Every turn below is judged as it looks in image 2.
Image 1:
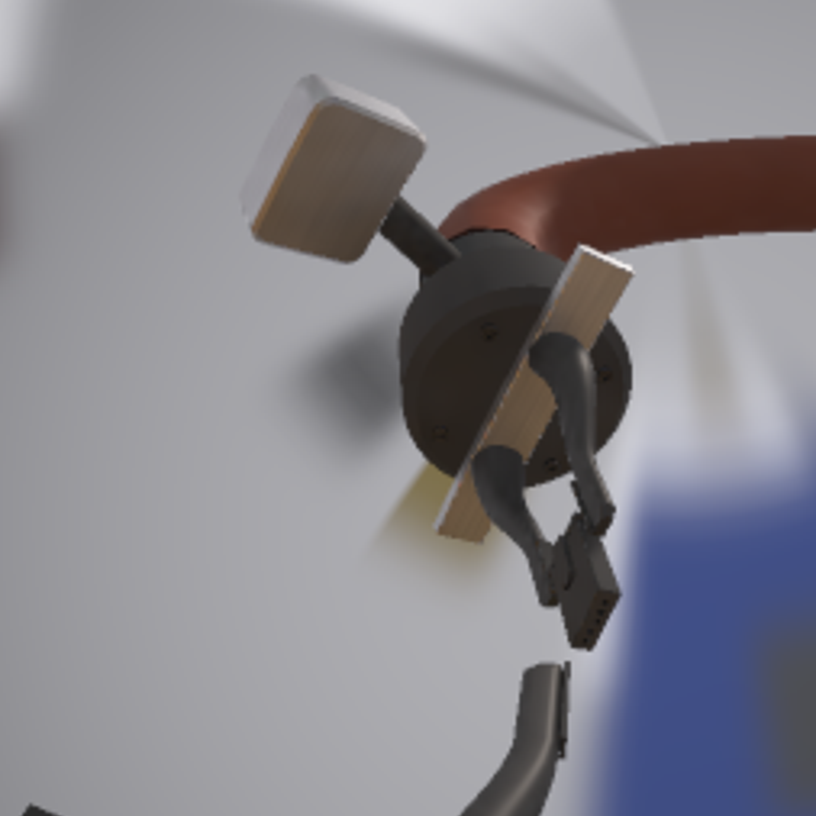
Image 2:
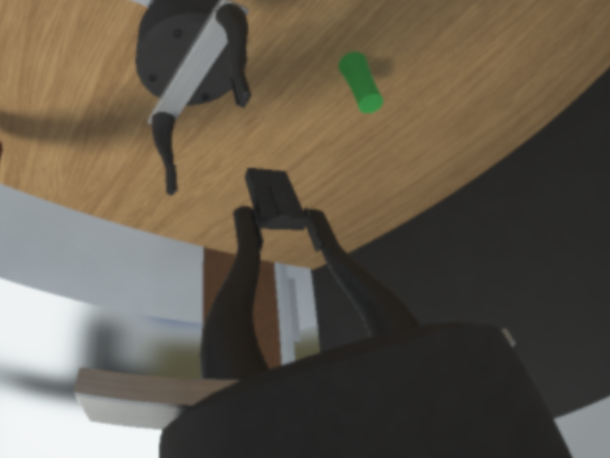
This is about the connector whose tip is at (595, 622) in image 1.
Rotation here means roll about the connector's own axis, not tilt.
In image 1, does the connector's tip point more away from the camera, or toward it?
toward
